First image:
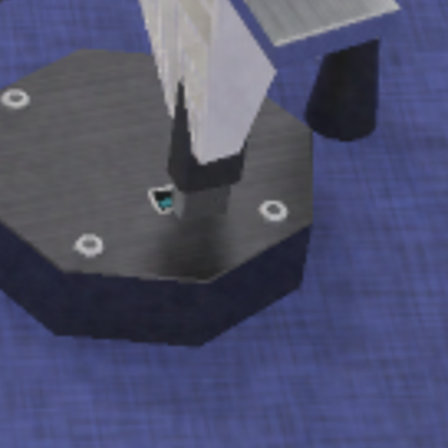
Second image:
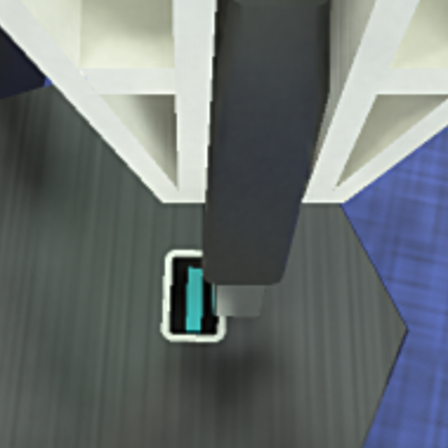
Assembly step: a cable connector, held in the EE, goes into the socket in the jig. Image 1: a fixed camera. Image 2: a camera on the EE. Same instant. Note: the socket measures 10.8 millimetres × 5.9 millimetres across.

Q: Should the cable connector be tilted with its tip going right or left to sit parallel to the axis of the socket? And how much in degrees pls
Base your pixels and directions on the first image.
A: 0°

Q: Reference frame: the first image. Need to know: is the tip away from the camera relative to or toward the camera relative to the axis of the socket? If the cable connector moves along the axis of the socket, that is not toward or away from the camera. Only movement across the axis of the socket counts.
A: Toward

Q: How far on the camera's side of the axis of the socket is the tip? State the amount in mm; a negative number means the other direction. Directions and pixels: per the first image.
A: +3
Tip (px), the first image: (199, 209)
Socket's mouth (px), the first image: (180, 197)
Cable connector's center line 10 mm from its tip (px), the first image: (204, 172)
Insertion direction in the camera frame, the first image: [-0.04, 0.67, 0.74]
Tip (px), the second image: (235, 278)
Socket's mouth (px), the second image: (194, 294)
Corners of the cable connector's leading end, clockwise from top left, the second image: (211, 241), (257, 241), (260, 317), (212, 317)
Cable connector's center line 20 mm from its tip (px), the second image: (251, 154)
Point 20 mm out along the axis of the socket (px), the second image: (196, 176)
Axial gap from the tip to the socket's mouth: 0 mm
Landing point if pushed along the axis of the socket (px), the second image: (235, 279)
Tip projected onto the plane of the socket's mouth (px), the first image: (199, 210)
